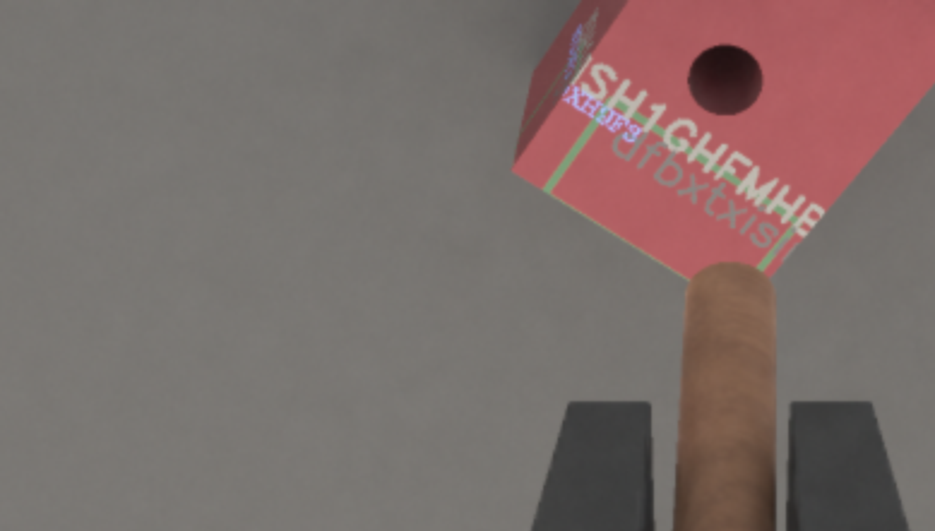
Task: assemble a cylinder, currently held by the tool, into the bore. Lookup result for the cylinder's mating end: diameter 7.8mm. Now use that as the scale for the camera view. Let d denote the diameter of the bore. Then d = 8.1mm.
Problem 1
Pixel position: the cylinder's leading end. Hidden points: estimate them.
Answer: [730, 292]
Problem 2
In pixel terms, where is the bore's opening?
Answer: [725, 80]
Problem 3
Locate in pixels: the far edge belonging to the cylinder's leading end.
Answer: [730, 321]
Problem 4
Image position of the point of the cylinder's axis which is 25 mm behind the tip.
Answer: [725, 506]
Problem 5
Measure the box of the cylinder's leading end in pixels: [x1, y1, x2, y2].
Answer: [693, 262, 768, 321]
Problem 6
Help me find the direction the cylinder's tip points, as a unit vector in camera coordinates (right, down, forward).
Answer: [0.02, -0.75, 0.66]
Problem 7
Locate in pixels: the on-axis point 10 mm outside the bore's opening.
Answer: [725, 121]
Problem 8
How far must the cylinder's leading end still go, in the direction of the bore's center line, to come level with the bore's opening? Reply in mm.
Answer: 45.7 mm
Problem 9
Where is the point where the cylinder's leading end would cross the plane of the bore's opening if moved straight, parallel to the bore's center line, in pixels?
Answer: [731, 69]
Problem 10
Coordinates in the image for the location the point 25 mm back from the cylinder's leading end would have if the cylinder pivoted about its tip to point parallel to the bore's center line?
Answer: [730, 468]
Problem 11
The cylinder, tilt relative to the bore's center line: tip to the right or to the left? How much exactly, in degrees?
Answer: Right, 1°
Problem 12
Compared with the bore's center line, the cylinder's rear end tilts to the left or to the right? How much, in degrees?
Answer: Left, 1°
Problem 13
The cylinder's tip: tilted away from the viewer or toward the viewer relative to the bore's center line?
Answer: Toward
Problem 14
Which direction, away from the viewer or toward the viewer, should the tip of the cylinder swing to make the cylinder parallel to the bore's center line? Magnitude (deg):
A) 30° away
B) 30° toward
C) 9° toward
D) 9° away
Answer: D
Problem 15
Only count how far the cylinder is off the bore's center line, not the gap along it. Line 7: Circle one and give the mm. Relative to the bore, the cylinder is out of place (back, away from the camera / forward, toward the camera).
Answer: Forward, toward the camera, 1.2 mm
